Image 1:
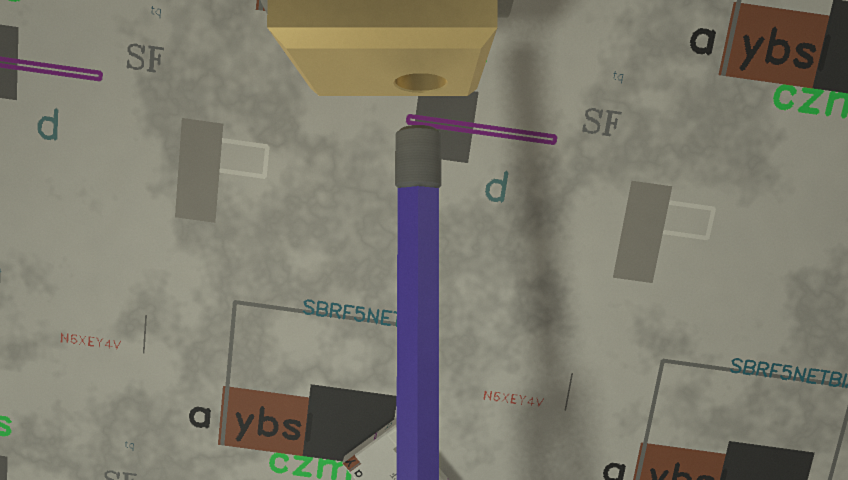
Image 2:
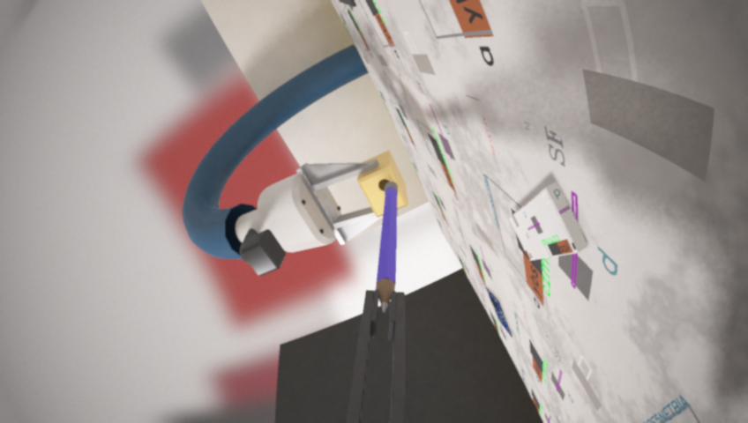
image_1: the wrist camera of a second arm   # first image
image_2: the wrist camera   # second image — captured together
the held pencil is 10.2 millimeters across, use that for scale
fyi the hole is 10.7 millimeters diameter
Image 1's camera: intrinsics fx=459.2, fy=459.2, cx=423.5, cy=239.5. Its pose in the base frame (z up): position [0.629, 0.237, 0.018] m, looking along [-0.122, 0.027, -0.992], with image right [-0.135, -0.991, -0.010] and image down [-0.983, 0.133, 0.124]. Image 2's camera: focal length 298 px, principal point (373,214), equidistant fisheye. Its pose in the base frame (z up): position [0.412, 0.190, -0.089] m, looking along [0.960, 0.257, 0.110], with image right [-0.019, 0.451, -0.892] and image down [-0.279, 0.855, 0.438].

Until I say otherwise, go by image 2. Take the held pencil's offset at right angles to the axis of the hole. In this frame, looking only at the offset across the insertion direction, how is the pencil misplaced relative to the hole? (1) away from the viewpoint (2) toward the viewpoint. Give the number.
2

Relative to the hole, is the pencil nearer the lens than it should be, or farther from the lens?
Nearer

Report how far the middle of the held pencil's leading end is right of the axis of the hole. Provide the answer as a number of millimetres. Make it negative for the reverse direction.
5

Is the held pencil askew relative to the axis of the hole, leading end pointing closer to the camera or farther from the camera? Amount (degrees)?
1° closer

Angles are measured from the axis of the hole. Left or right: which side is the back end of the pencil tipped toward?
Left

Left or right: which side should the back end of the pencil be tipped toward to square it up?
Right
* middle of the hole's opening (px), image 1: (420,83)
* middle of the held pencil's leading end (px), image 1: (418,130)
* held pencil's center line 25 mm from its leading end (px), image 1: (418,243)
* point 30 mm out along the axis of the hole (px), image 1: (420,227)
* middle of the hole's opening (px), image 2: (384,185)
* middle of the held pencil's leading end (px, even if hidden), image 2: (391,186)
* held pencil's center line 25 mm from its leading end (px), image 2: (390,200)
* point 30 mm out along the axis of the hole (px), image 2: (384,200)
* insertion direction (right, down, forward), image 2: [0.05, -0.45, 0.89]
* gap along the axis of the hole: 8 mm
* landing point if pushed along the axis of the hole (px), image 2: (391,183)
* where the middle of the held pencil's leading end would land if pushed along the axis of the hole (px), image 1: (418,92)

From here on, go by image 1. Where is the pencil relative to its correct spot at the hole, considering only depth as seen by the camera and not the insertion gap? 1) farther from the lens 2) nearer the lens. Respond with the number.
1
